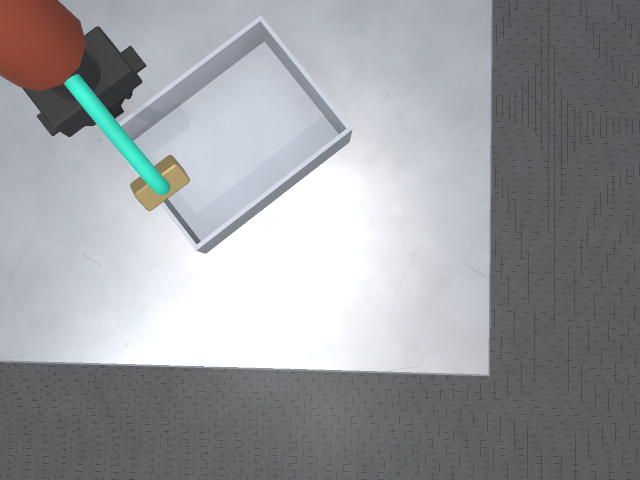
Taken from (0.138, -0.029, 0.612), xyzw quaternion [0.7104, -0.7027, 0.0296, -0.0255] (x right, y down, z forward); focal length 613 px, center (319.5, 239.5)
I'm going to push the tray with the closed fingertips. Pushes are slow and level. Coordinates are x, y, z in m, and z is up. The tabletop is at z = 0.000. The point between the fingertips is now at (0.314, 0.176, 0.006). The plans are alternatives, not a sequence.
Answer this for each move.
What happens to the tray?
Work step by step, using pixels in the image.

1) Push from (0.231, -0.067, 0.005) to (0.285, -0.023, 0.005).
Center of mass: (233, 139)
Path: (355, 195) to (312, 141)
Looking along the push, its line passes 0.062 m right of the center of mass.
Pushing on the right turns it counterclockwise.
Answer: It slides, and turns counterclockwise by about 10° (seen from above).

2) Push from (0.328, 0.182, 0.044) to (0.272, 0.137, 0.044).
Center of mass: (233, 139)
Path: (95, 84) to (141, 143)
Looking along the push, its line passes 0.071 m right of the center of mass.
Pushing on the right turns it counterclockwise.
Answer: It slides, and turns counterclockwise by about 10° (seen from above).

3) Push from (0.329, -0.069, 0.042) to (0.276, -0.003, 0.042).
Center of mass: (233, 139)
Path: (360, 87) to (290, 141)
Looking along the push, its line passes 0.041 m left of the center of mass.
Pushing on the left turns it clockwise.
Answer: It slides, and turns clockwise by about 15° (seen from above).

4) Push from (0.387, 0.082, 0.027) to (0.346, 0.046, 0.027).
Center of mass: (233, 139)
Path: (206, 32) to (242, 73)
Looking along the push, its line passes 0.048 m left of the center of mass.
Pushing on the left turns it clockwise.
Answer: It slides, and turns clockwise by about 10° (seen from above).

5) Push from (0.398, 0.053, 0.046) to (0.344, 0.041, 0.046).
Center of mass: (233, 139)
Path: (233, 13) to (244, 68)
Looking along the push, its line passes 0.025 m left of the center of mass.
Pushing on the left turns it clockwise.
Answer: It slides, and turns clockwise by about 10° (seen from above).
